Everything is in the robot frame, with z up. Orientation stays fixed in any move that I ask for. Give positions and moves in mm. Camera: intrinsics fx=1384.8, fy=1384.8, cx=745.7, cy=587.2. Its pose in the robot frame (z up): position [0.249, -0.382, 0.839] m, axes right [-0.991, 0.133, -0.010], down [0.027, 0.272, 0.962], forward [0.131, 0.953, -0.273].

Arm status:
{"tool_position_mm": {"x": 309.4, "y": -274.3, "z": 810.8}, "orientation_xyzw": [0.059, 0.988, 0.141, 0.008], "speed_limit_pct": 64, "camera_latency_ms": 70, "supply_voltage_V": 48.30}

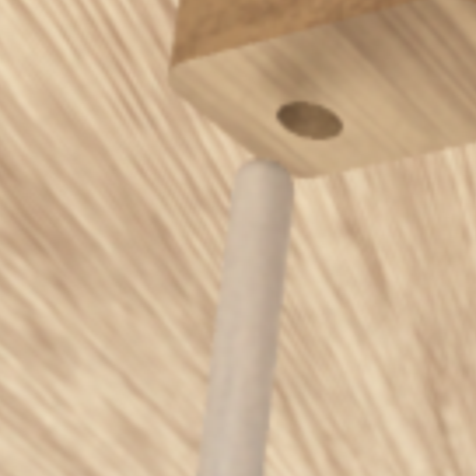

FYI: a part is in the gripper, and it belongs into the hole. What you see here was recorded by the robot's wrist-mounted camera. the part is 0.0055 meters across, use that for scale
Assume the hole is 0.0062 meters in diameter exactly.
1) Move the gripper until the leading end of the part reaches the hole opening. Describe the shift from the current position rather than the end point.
{"x": -1.8, "y": 3.7, "z": -6.8}
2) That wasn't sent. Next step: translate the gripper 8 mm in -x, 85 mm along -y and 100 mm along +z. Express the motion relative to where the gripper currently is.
{"x": -8.0, "y": -85.0, "z": 100.0}
